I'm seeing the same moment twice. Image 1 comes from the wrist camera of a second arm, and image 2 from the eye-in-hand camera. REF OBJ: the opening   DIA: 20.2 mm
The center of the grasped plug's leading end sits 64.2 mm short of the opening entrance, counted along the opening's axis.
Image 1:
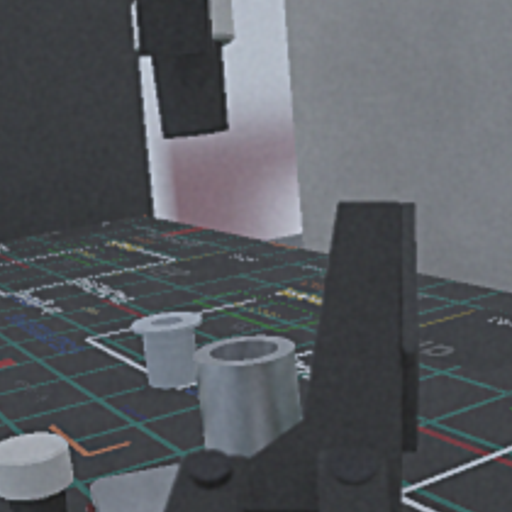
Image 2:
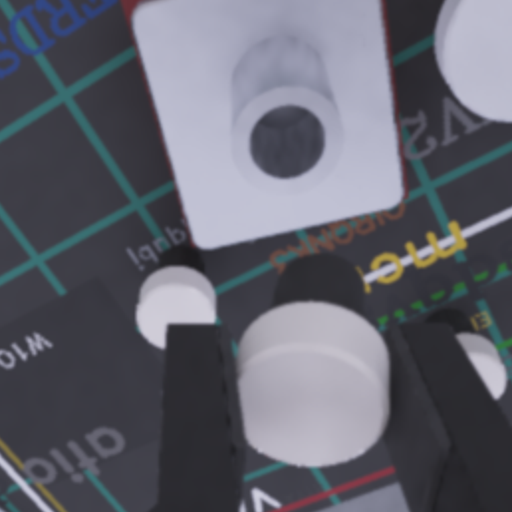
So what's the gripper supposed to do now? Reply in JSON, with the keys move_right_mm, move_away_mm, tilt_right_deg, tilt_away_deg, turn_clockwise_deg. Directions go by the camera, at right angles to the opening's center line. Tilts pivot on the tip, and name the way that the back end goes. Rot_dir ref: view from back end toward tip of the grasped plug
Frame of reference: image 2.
{"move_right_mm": -2.3, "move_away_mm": -8.0, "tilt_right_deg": 9, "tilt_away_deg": 0, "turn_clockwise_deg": 0}
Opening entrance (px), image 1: [244, 350]
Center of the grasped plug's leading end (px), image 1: [195, 133]
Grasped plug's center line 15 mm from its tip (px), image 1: [189, 80]
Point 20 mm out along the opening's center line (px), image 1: [237, 283]
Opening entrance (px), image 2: [287, 143]
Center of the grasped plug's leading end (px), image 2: [320, 292]
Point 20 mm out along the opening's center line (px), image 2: [291, 173]
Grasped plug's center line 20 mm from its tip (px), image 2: [313, 348]
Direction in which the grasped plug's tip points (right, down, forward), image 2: [0.22, -0.62, 0.75]
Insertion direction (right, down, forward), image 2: [0.08, -0.60, 0.80]
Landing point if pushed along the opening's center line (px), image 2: [300, 169]
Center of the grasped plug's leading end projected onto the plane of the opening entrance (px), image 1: [218, 356]
